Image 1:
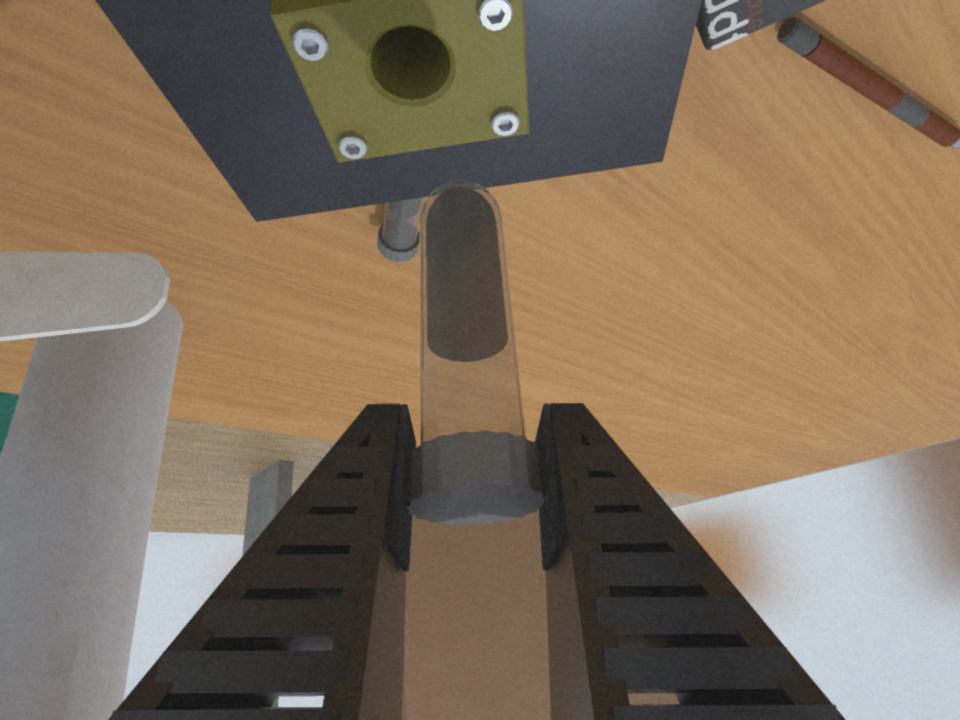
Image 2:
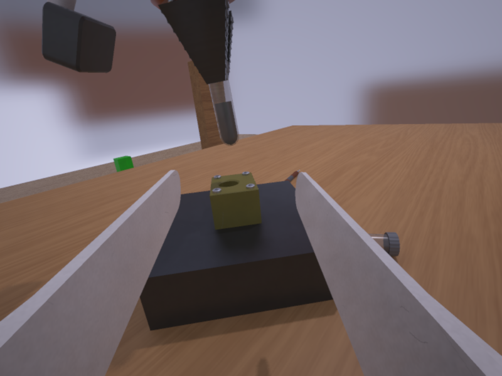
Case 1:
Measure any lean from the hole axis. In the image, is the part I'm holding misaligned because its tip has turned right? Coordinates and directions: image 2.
Yes

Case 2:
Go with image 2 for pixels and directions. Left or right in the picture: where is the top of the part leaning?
Left

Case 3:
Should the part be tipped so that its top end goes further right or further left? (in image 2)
right

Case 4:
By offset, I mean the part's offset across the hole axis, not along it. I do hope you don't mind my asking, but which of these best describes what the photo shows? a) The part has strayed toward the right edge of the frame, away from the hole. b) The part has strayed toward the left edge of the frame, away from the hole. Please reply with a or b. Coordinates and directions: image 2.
a

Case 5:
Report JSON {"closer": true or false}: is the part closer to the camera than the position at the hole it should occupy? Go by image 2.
{"closer": false}

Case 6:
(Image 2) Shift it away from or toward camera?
Toward
